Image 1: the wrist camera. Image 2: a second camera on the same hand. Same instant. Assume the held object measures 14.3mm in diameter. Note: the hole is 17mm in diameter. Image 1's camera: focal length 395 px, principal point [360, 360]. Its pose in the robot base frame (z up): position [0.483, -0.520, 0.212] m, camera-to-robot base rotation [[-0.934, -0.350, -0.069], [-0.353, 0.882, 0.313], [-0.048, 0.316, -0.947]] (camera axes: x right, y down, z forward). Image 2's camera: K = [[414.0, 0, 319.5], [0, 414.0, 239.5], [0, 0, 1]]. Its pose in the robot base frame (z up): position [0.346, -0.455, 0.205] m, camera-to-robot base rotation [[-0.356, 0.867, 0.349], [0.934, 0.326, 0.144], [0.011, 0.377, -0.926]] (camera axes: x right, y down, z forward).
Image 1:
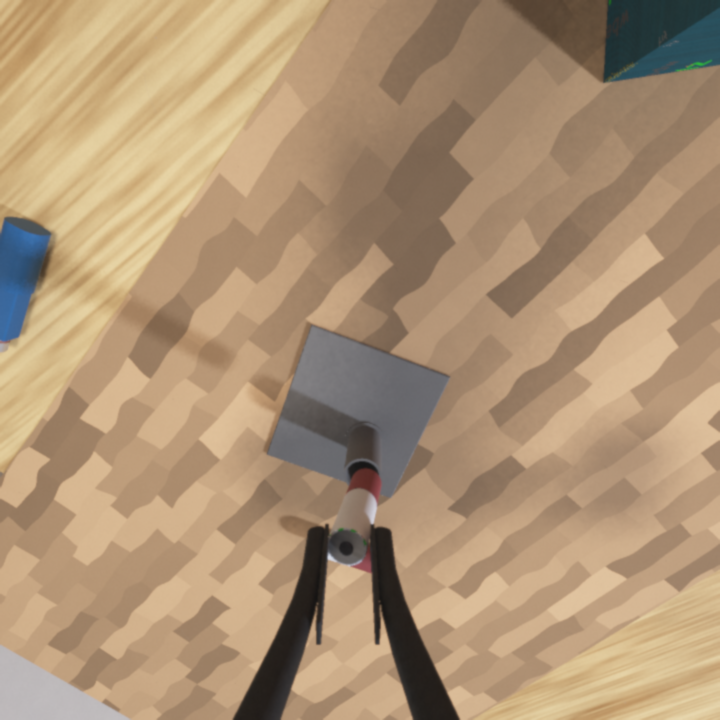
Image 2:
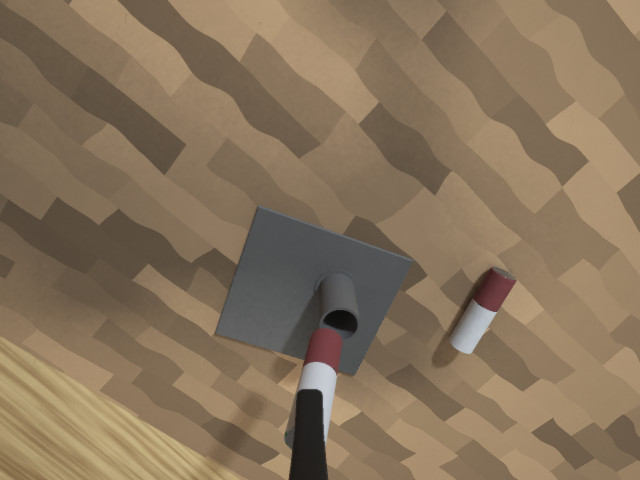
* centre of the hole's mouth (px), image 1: [362, 475]
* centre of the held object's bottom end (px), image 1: [366, 482]
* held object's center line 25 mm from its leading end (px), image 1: [358, 510]
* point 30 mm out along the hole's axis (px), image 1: [359, 515]
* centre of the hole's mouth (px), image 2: [339, 325]
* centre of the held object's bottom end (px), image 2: [326, 340]
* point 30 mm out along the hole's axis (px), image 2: [343, 366]
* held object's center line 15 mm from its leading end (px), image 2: [321, 365]
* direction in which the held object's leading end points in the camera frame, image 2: [0.16, -0.47, 0.87]
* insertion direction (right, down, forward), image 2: [-0.01, -0.38, 0.93]
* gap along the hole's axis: 15.6 mm
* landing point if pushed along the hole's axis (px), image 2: [325, 320]
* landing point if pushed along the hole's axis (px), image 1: [367, 463]
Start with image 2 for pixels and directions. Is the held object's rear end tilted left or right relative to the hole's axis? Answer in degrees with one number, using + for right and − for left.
-10.2
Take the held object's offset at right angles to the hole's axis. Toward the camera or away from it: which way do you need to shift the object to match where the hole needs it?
Away
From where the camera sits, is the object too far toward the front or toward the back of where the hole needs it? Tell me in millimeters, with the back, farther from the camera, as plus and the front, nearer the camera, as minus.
-3.1 mm
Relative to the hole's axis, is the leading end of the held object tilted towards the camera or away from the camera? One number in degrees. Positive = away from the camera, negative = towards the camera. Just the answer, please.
-5.5
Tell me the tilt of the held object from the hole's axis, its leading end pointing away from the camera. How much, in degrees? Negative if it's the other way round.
-5.5
